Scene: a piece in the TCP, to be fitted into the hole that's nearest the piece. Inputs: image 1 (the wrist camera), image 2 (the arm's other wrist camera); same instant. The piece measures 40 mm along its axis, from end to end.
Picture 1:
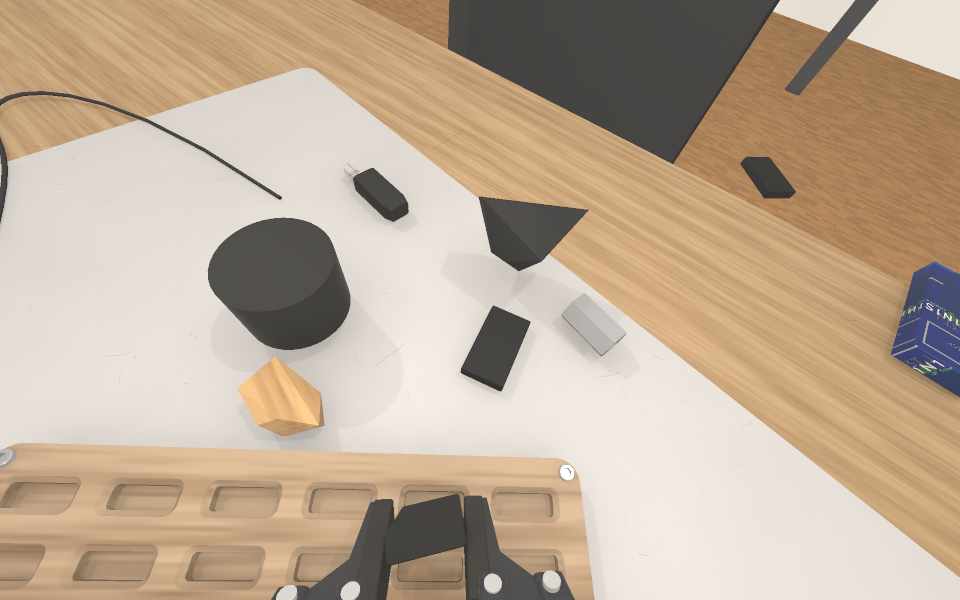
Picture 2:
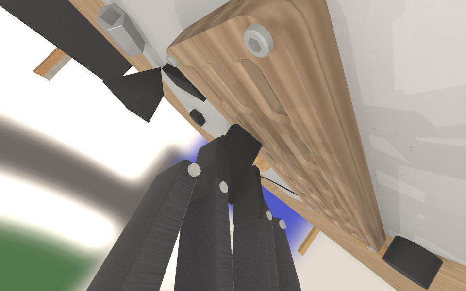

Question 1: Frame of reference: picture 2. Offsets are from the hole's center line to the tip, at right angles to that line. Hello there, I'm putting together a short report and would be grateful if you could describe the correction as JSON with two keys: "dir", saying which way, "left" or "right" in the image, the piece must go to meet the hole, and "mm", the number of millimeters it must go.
{"dir": "left", "mm": 2.4}

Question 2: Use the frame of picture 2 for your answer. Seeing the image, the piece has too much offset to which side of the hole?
The right

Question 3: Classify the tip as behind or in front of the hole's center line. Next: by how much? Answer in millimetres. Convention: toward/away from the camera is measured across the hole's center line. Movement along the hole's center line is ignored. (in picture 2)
In front, 1.6 mm

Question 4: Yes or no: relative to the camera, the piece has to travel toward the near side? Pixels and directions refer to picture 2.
No

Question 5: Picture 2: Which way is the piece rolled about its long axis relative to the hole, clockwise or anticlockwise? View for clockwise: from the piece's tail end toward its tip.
Anticlockwise

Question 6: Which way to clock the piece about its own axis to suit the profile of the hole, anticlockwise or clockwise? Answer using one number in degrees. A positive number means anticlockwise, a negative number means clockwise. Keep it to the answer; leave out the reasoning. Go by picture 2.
-13

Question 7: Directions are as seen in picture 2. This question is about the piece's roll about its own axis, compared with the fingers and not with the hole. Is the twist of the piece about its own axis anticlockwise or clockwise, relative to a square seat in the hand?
Anticlockwise

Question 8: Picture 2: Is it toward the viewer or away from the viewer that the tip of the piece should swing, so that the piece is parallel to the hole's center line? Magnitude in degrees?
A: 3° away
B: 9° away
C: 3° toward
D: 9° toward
D

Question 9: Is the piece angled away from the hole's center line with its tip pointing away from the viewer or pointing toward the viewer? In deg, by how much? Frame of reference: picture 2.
Away, 9°

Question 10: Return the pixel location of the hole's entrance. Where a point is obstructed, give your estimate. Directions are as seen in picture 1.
(434, 502)

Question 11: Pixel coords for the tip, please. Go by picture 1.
(431, 510)

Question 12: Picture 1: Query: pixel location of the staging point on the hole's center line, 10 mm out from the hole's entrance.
(434, 500)

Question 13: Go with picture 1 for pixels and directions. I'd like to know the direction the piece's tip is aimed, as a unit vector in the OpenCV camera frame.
[-0.07, 0.33, 0.94]

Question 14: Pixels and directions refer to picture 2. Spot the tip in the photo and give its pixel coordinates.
(247, 134)

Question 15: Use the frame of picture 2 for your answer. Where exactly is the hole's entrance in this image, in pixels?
(245, 130)

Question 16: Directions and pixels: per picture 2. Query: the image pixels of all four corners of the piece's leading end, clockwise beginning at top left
(230, 124), (237, 123), (263, 144), (256, 144)

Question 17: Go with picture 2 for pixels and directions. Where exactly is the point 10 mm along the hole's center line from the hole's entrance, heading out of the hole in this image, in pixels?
(235, 143)

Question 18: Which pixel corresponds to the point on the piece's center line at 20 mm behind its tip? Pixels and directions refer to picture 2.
(231, 163)

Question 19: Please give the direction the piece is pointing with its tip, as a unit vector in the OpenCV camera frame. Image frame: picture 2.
[0.47, -0.84, 0.27]

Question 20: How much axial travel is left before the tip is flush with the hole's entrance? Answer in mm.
1.6 mm

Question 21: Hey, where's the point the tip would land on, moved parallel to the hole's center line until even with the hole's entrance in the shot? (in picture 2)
(249, 132)

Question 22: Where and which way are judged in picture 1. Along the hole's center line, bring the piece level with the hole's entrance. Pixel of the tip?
(431, 510)
